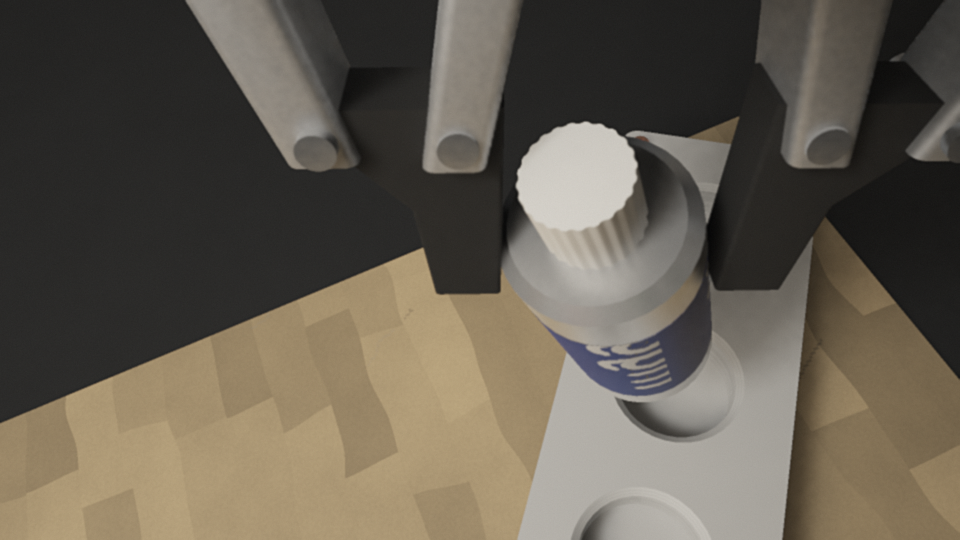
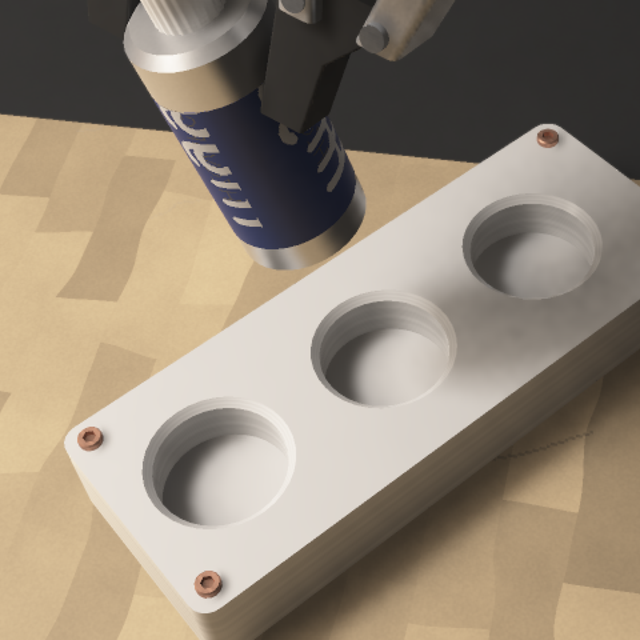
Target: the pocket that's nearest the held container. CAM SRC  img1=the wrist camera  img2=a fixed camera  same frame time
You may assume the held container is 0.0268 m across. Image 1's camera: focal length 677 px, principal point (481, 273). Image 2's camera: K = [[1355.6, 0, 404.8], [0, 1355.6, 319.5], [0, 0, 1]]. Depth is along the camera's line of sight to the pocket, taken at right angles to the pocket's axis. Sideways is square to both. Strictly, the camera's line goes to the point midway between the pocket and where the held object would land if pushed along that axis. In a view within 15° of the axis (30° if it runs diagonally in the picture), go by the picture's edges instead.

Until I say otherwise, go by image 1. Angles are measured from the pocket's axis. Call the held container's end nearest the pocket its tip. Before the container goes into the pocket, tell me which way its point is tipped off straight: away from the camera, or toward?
Away

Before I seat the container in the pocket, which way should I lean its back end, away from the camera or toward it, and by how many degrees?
Away from the camera, by 11 degrees.

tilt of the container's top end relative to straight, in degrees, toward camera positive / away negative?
+11°

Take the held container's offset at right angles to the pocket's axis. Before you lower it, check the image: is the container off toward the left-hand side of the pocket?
Yes

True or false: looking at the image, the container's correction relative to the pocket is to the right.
True

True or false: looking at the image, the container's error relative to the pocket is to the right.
False

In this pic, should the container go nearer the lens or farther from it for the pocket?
Farther

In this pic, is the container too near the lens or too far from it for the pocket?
Too near

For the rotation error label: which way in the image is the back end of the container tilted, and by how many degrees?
Left, 8°

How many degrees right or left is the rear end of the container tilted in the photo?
8° left.
